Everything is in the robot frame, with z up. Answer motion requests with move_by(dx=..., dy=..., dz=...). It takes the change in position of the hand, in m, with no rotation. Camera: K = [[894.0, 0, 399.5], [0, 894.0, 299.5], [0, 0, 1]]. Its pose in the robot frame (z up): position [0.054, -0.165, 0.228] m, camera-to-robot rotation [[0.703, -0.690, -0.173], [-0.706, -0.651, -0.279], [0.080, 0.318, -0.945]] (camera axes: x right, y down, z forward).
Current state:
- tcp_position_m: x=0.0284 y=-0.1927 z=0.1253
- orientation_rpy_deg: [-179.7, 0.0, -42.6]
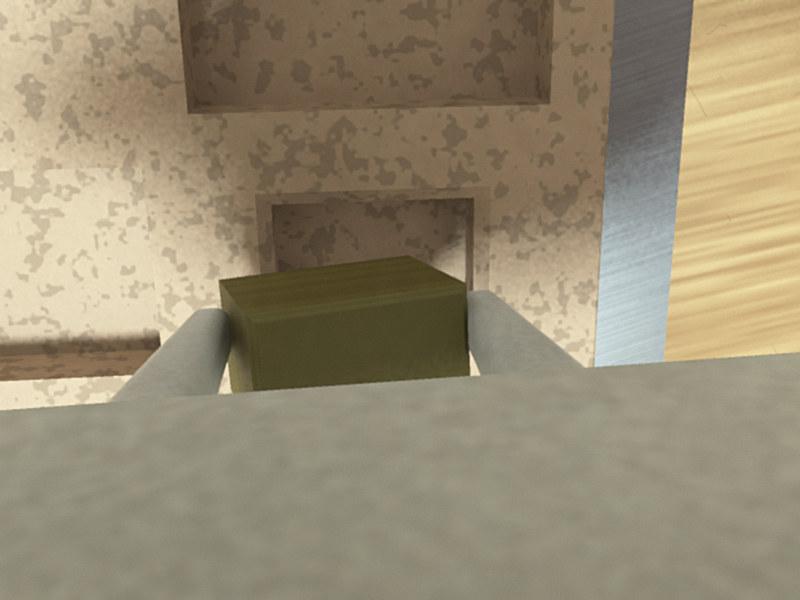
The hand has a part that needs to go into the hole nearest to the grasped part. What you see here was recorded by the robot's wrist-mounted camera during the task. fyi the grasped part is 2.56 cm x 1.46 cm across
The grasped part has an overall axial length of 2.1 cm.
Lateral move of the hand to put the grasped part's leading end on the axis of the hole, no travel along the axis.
move_by(dx=0.0088, dy=-0.0026, dz=0.0000)
